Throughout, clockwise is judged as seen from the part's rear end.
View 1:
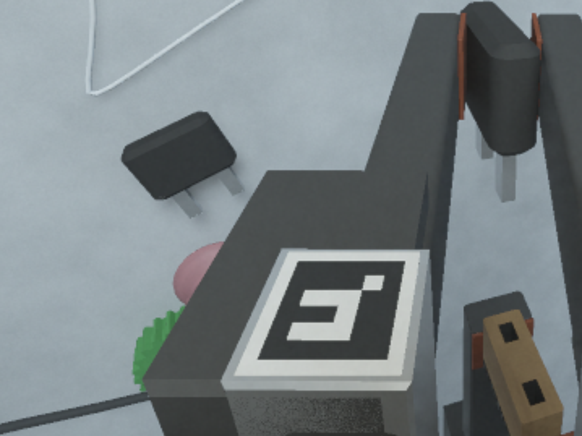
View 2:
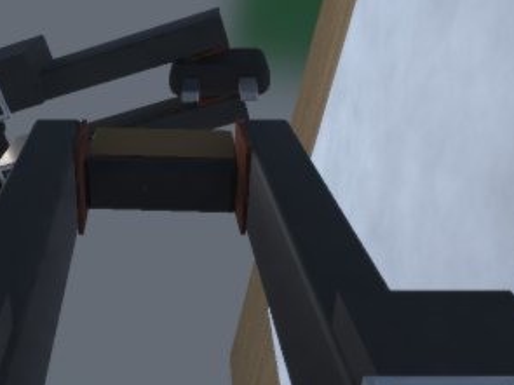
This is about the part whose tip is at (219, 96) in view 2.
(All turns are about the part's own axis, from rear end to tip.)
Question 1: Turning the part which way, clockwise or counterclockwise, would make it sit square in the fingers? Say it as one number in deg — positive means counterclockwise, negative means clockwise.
-16
